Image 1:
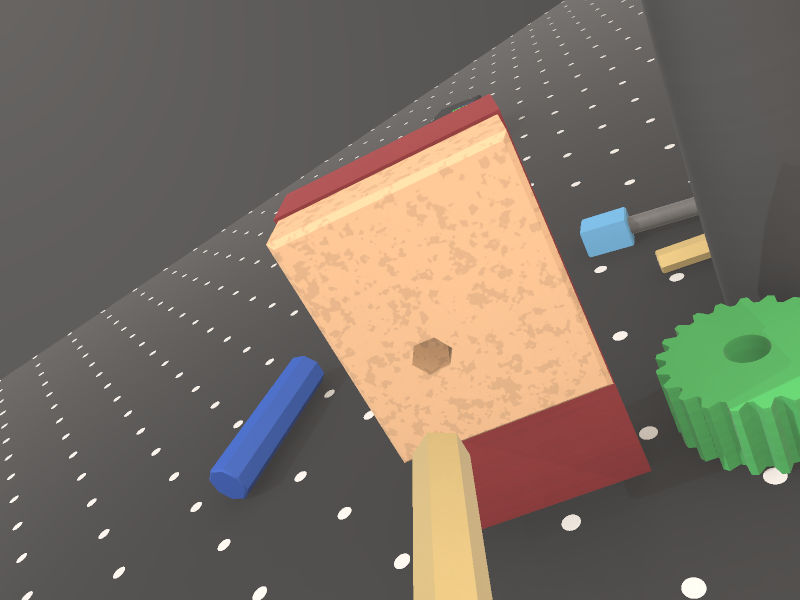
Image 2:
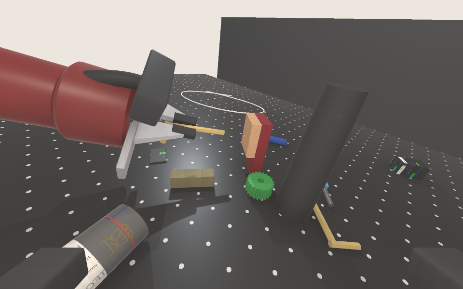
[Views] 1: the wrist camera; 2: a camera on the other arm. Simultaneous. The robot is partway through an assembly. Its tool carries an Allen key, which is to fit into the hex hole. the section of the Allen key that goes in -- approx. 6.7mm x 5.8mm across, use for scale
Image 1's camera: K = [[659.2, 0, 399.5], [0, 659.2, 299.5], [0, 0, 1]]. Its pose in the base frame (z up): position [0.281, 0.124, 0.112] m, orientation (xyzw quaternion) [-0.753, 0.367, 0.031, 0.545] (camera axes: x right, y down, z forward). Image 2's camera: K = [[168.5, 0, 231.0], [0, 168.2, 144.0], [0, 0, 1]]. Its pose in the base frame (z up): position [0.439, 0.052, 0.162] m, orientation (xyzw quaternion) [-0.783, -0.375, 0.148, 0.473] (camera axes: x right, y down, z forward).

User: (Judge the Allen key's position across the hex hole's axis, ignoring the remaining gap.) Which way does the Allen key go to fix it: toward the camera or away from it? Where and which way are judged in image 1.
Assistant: Away from the camera, 4.3 mm.
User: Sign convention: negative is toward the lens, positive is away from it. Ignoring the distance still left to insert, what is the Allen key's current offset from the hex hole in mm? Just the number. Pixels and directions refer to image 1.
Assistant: -4.3
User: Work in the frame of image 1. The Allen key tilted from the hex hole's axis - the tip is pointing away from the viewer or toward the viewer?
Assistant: Away
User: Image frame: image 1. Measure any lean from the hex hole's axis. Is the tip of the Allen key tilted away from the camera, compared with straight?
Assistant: Yes
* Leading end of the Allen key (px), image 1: (441, 452)
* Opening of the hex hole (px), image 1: (432, 356)
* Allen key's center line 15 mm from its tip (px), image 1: (448, 539)
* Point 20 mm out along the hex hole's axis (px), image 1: (436, 438)
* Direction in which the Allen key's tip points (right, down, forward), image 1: [0.01, -0.33, 0.94]
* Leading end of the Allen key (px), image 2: (224, 132)
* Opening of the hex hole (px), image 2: (244, 135)
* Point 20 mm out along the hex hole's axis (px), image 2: (229, 135)
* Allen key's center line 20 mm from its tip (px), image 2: (208, 130)
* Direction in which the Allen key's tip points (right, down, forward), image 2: [0.95, 0.12, 0.28]
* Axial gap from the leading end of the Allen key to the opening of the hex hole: 27.9 mm
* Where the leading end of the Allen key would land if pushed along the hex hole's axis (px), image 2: (245, 134)
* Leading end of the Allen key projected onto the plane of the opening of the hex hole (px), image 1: (433, 332)
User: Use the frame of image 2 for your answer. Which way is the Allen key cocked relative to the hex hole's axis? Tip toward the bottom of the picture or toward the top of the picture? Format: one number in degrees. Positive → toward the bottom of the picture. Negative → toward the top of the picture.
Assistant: 5
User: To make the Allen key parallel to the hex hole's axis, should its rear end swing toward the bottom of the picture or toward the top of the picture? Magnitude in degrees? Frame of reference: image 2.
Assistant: 5° down
